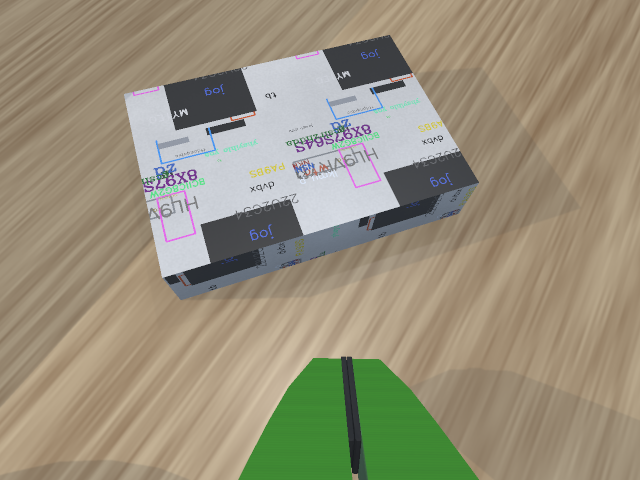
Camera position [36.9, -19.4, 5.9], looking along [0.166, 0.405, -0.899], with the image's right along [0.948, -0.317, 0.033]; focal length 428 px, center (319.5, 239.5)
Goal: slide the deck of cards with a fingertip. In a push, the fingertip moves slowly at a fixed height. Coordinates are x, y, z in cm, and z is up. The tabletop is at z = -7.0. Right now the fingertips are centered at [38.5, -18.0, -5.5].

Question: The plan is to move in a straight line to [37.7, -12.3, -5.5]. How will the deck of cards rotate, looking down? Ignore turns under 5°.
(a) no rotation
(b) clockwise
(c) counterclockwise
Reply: b

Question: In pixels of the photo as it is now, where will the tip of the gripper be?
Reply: [258, 198]
